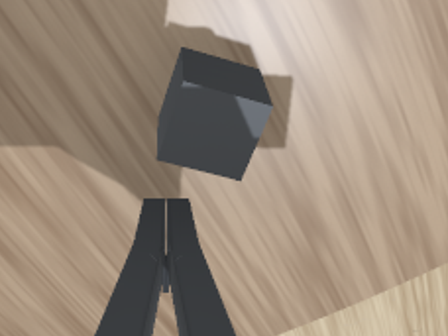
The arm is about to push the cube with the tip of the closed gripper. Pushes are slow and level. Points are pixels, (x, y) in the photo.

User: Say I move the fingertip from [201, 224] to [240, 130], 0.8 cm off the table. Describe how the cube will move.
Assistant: It slides, and turns counterclockwise by about 30° (seen from above).
